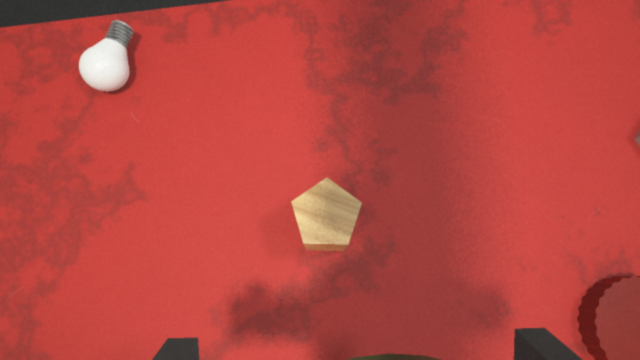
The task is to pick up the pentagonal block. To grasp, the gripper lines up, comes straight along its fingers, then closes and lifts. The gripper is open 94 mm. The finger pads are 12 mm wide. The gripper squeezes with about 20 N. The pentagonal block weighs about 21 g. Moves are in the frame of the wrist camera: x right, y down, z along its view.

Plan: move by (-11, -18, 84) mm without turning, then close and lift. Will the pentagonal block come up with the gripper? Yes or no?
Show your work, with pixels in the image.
Open fingertips: (227, 247) and (411, 242)
Their height above the table: 32 mm
Way in: clear.
The fingers overlap it by 12 mm from their tips.
Width at the pads: 24 mm
Once gripped, the pads press on it about 20° from head-on.
Weight: about 21 g
Center of mass: (325, 220)
The pads can hold that.
Answer: Yes

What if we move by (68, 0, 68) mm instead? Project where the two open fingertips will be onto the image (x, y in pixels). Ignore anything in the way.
(388, 291) and (588, 286)

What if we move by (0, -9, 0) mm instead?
(200, 325) and (512, 317)

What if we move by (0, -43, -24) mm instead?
(170, 219) and (560, 208)

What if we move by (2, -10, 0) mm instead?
(205, 321) and (517, 312)

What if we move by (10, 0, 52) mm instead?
(258, 302) and (477, 296)

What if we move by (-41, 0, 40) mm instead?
(127, 310) and (362, 304)

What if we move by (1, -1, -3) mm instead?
(200, 356) and (521, 347)
